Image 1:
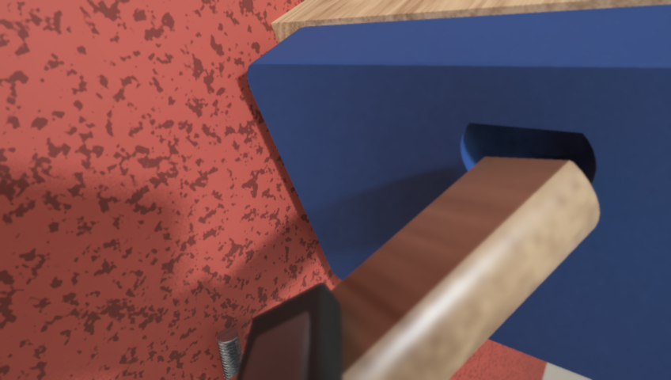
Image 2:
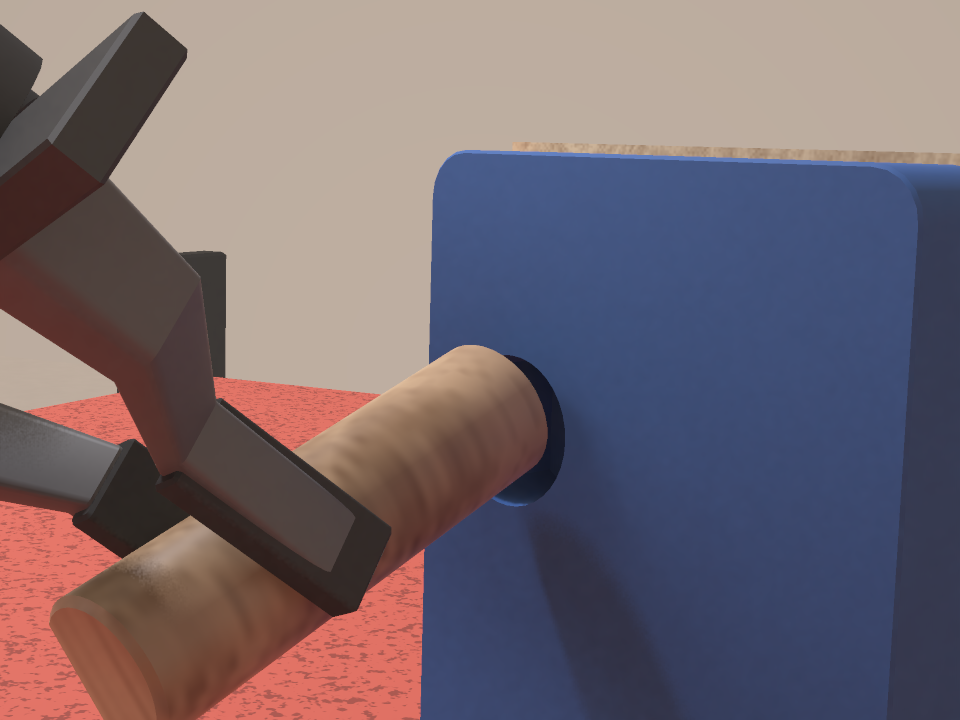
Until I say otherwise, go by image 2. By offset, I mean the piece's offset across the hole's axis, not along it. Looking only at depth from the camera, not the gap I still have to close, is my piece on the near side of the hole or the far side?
It's on the near side.
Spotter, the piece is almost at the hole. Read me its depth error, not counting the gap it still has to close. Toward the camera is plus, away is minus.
+2 mm
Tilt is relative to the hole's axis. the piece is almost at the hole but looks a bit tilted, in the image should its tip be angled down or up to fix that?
its tip should be angled down.
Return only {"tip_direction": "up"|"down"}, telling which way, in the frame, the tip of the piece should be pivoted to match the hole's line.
{"tip_direction": "down"}
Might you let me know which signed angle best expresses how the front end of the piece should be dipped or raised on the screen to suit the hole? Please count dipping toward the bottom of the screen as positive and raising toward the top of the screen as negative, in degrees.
+20°
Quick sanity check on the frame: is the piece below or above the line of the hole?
Above
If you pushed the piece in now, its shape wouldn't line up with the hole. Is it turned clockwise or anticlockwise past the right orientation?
It's turned anticlockwise past it.
